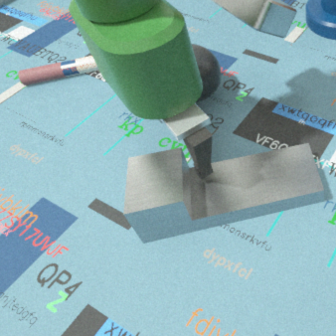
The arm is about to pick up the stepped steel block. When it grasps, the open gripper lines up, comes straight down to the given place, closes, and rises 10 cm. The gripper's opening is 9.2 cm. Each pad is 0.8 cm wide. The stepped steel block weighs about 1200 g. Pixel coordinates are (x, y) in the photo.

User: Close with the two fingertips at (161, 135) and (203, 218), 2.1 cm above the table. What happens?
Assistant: It slips out as the fingers close.
